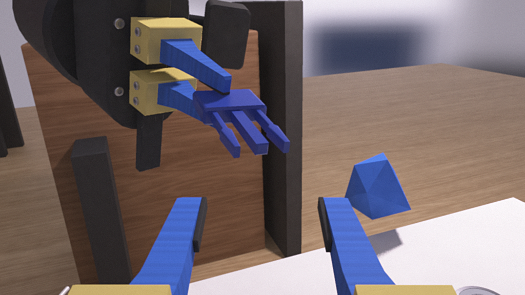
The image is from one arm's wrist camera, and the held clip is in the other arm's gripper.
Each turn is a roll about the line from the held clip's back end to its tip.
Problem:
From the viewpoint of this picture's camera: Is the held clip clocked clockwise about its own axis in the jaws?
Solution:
no

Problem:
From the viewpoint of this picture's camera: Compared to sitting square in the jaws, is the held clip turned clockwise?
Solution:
no

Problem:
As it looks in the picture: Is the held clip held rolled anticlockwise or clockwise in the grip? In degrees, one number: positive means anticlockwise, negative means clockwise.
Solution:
4
